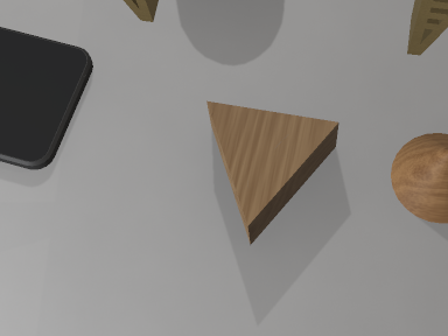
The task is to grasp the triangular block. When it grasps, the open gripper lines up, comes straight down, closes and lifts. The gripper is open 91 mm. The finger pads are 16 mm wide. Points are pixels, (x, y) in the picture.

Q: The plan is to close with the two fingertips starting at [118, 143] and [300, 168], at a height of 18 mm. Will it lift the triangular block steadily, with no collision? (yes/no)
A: no
